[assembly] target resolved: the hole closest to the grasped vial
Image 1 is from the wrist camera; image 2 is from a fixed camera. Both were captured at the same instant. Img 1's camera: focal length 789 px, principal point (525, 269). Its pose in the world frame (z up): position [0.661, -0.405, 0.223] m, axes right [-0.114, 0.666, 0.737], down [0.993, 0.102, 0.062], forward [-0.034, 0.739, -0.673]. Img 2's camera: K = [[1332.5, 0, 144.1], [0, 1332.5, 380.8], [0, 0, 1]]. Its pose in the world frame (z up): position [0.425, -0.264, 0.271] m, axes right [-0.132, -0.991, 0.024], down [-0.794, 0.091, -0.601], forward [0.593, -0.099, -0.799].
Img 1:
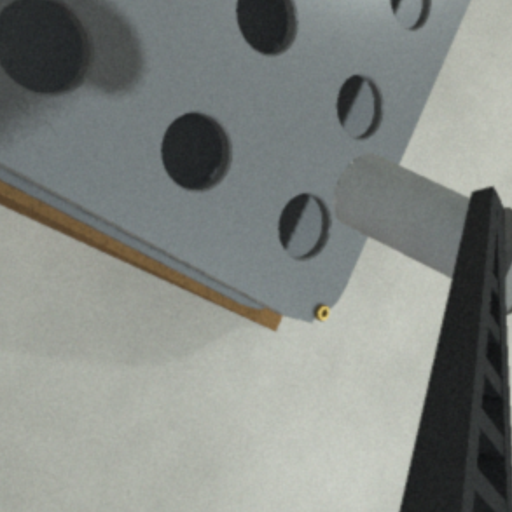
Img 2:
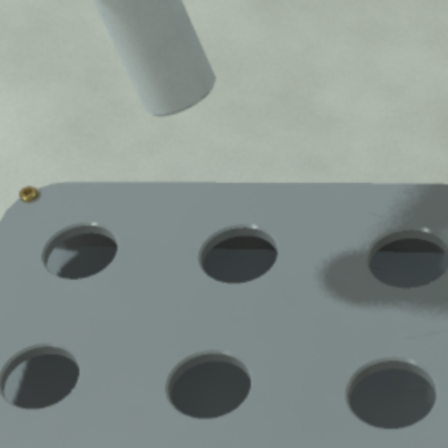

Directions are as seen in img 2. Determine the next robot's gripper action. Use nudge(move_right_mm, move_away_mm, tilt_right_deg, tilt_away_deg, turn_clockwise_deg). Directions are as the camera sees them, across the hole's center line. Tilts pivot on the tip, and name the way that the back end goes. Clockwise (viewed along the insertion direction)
nudge(5.7, -2.8, 12, -15, 0)
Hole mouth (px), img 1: (198, 151)
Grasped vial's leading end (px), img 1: (356, 187)
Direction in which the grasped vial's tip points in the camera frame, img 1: [-0.86, -0.42, 0.30]
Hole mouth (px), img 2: (238, 253)
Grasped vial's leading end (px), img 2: (181, 96)
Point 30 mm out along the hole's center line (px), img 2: (220, 158)
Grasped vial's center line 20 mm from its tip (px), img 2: (143, 13)
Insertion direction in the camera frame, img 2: [0.19, 0.63, 0.76]
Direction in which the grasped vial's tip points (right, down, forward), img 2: [0.41, 0.74, 0.53]
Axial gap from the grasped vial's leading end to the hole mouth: 46.8 mm
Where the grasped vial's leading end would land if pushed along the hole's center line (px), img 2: (213, 249)
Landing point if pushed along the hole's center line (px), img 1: (215, 168)
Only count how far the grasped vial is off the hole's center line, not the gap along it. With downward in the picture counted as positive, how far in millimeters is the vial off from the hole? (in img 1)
+3.5 mm
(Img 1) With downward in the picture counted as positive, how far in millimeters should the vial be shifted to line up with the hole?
-3.5 mm
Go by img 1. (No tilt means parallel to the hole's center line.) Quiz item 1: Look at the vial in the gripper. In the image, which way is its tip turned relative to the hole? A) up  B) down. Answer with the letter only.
A
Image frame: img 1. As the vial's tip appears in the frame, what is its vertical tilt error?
Tip tilted up
